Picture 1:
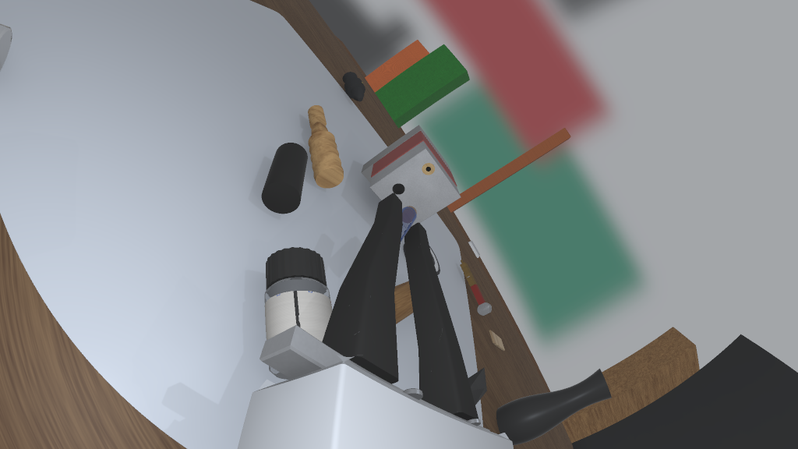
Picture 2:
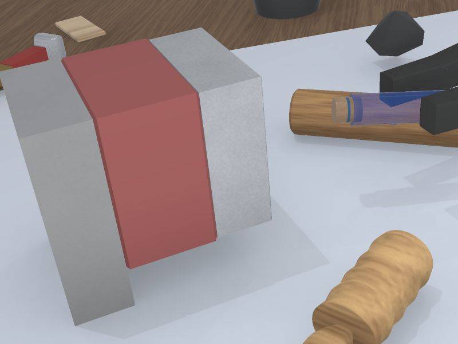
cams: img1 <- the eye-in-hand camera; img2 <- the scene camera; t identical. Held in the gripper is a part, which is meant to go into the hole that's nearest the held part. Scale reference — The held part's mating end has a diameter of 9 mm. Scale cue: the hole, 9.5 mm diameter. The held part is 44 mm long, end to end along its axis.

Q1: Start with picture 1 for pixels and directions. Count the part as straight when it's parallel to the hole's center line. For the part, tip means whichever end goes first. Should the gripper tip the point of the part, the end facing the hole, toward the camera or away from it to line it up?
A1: Toward the camera
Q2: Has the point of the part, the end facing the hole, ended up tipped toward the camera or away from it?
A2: Away from it
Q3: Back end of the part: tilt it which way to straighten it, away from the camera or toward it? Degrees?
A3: Away from the camera, 14.2°
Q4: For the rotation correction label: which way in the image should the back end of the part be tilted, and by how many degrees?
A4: Right, 14.4°
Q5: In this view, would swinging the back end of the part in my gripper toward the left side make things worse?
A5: Yes
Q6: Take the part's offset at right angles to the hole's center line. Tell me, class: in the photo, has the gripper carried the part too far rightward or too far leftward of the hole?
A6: It has carried it too far rightward.
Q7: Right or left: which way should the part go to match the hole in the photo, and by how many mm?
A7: Left, 7.5 mm
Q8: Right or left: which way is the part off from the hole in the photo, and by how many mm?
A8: Right, 7.5 mm
